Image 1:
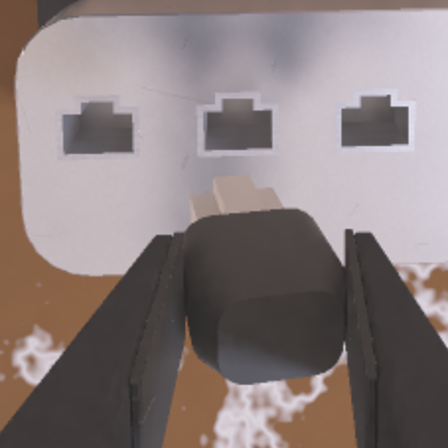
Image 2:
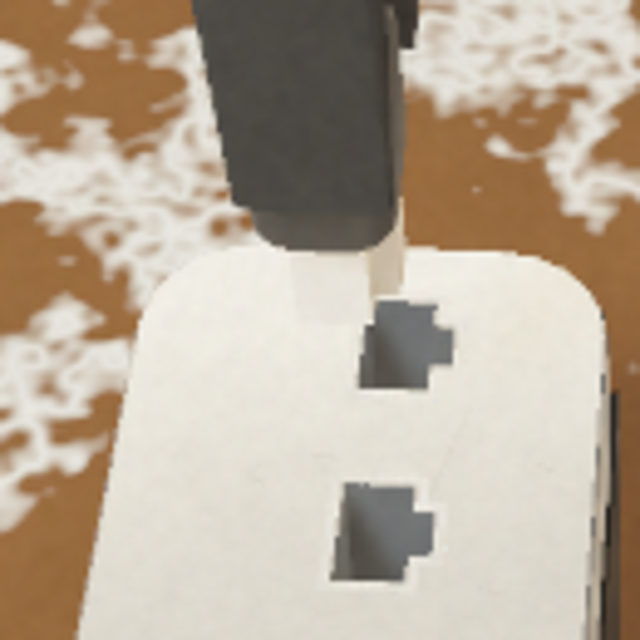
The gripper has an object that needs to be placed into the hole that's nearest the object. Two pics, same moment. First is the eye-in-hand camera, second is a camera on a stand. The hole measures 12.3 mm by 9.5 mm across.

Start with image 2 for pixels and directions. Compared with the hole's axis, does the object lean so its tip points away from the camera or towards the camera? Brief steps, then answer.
If it were straight, the object would be seen about 44° from end-on
It's seen about 35° from end-on
Its tail end leans 44 - 35 = 9° towards the camera, so its tip points away from the camera
Answer: away

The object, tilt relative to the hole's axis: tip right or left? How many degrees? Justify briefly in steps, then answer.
Tip at (342, 271)
10 mm back along its center line: (334, 206)
If it were straight, that would be at (335, 192)
The difference has a component of 1.9 px left
At about 11.57 px/mm, that's 1.9 / 11.57 = 0.2 mm
Its tail end leans asin(0.2 / 10) = 1° that way, so its tip points right
Answer: 1° right
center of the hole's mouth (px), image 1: (238, 130)
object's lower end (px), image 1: (231, 213)
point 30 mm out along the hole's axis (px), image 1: (237, 191)
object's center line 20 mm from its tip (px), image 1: (256, 275)
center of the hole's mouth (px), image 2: (373, 532)
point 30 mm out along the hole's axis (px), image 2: (355, 322)
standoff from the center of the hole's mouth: 35.8 mm
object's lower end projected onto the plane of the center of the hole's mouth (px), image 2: (366, 526)
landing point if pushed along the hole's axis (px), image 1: (234, 134)

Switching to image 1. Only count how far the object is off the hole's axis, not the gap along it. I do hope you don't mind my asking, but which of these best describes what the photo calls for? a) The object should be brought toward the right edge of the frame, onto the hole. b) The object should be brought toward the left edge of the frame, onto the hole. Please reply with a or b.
a
